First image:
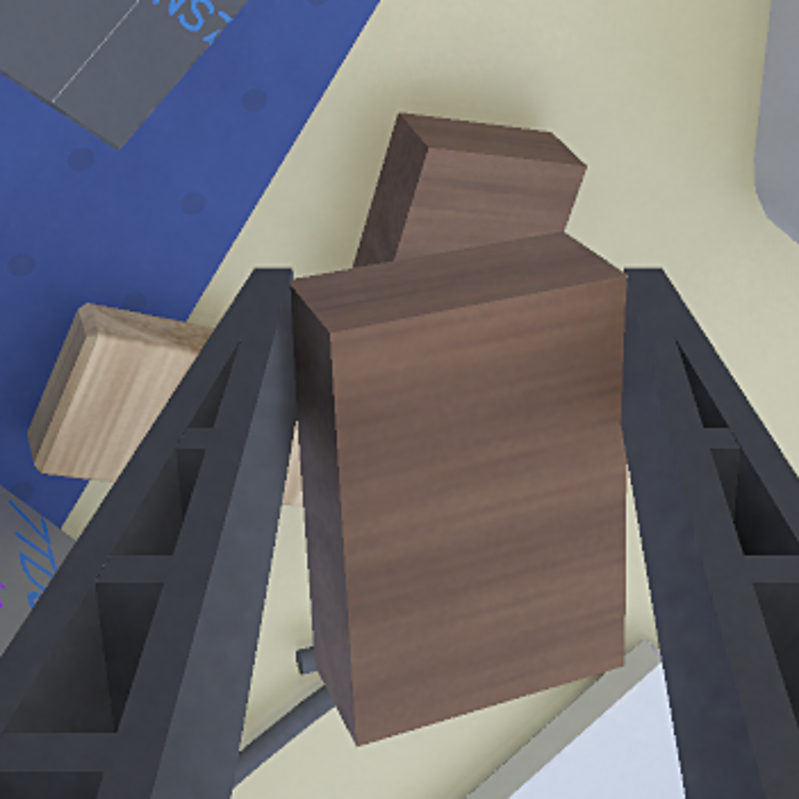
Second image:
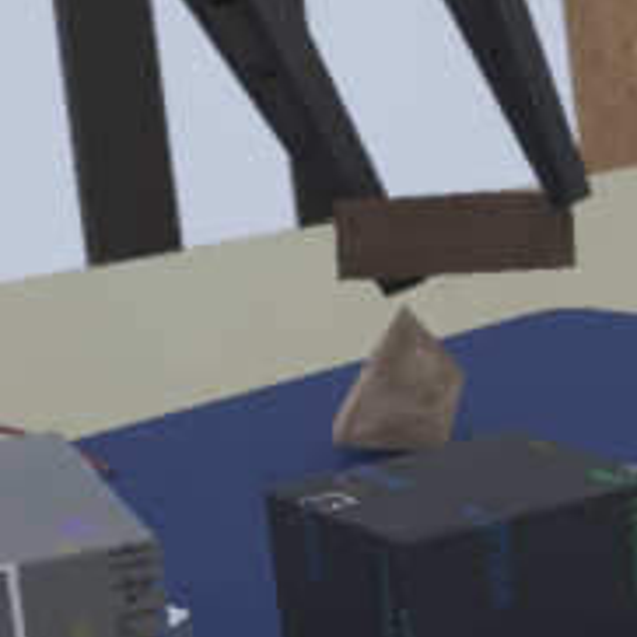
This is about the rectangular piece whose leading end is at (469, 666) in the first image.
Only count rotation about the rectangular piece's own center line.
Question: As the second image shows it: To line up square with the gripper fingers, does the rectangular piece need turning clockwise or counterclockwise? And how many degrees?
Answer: Counterclockwise, 23°

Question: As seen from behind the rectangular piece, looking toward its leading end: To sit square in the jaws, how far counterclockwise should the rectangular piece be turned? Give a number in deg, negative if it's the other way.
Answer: -23

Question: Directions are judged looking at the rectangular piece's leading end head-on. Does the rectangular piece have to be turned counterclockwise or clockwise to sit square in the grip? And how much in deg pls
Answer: Counterclockwise, 23°

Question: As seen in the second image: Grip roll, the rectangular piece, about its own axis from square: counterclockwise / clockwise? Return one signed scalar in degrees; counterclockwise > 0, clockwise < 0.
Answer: -23
